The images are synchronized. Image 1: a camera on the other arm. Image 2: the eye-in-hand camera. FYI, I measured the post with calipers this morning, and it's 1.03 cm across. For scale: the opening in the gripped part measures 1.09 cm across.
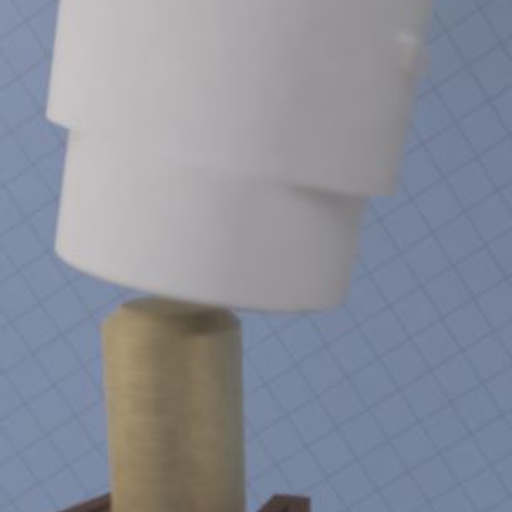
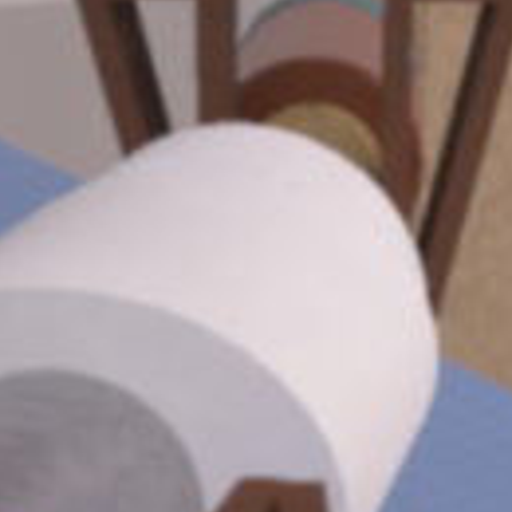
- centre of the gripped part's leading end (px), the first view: [208, 273]
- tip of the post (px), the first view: [172, 304]
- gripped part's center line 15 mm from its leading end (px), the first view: [240, 77]
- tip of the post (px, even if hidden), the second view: [295, 290]
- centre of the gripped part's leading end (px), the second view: [243, 303]
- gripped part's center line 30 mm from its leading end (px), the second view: [83, 483]
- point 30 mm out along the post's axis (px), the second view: [273, 447]
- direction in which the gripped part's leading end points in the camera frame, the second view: [0.02, -0.19, 0.98]
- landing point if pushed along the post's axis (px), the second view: [246, 292]
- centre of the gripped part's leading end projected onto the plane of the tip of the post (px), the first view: [209, 306]
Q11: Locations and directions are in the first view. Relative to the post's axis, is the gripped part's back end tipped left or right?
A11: right
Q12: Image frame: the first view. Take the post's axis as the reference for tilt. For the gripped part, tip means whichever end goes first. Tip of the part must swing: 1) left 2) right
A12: 2
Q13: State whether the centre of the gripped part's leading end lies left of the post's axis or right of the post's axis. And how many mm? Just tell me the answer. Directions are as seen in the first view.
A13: right, 2.7 mm
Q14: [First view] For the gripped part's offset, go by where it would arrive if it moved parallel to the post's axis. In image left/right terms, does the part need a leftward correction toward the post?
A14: Yes
